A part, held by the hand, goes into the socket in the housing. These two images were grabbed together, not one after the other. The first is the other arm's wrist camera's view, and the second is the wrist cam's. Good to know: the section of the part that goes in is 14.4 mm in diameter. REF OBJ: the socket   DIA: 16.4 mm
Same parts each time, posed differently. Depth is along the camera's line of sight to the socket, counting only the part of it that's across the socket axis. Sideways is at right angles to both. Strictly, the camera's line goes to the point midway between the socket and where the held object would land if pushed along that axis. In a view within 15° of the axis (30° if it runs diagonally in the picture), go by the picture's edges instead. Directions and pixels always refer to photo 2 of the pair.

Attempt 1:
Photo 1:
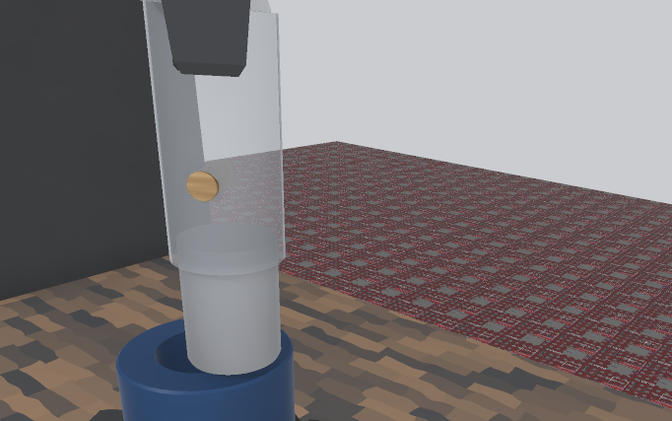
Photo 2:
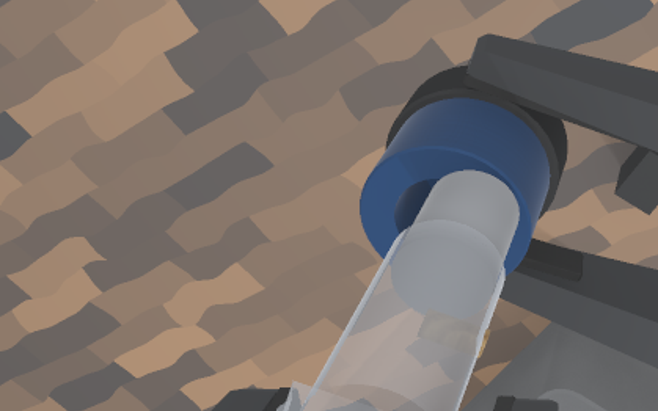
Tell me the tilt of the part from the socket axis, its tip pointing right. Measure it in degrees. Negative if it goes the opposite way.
0
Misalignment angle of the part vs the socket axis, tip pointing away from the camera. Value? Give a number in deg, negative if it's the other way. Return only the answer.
0
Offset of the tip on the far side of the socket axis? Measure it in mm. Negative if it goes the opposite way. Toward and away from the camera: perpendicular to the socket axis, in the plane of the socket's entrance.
-5.9
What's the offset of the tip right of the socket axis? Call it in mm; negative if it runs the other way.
3.2

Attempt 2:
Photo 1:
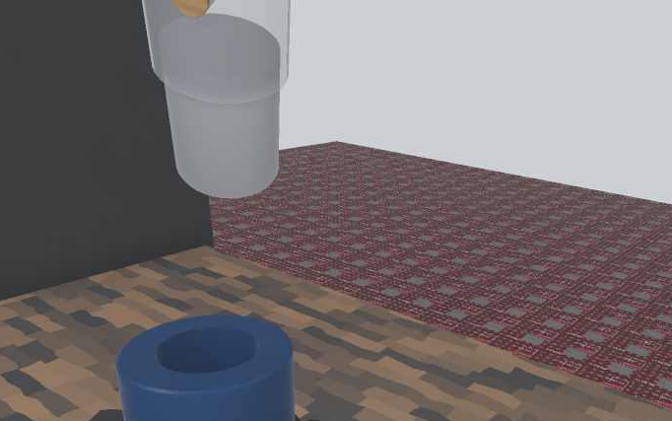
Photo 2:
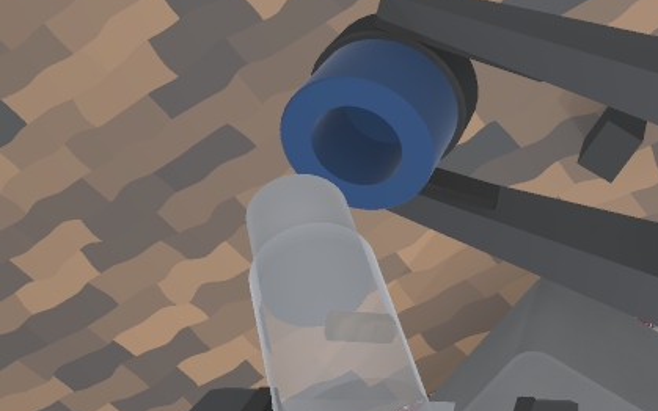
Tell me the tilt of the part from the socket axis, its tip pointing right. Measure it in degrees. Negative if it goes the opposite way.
-23
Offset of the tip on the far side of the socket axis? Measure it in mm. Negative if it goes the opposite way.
-5.2

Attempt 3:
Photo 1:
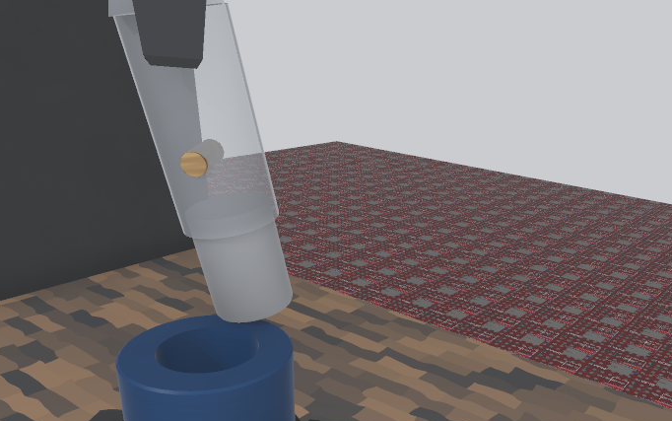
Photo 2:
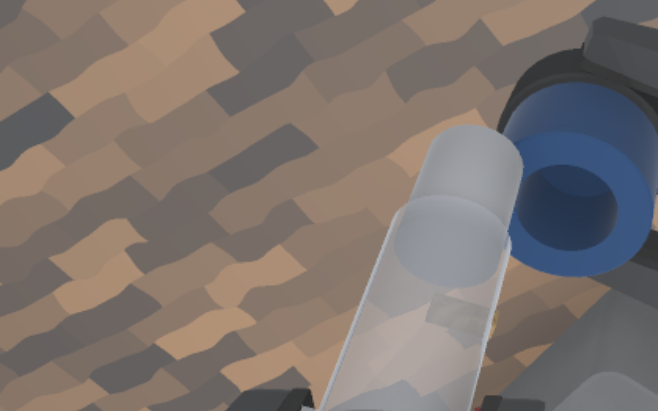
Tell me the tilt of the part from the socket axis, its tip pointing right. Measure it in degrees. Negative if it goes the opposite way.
-4
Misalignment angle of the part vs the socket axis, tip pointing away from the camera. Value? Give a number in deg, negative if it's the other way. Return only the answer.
-11
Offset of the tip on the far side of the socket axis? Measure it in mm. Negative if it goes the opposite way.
-4.1
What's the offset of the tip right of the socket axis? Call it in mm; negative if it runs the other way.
-15.6

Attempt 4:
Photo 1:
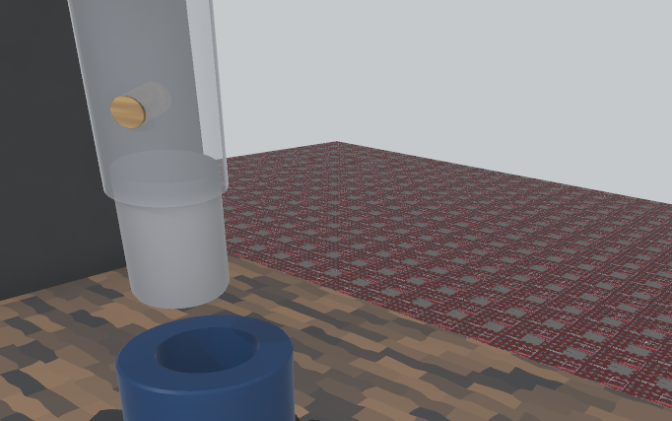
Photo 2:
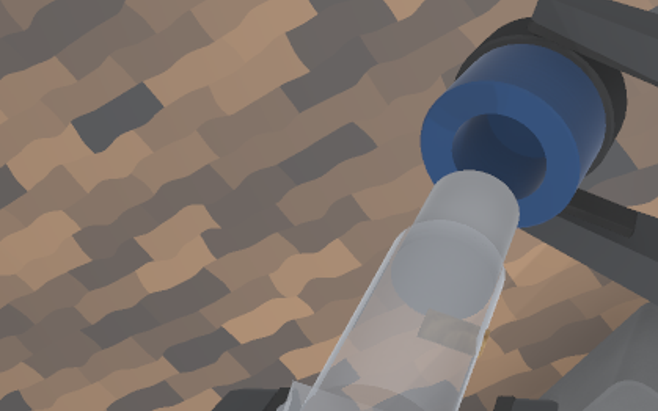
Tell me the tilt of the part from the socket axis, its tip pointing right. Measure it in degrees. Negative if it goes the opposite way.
-7
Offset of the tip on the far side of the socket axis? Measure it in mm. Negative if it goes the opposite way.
2.6
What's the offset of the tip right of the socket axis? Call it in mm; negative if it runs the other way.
1.7
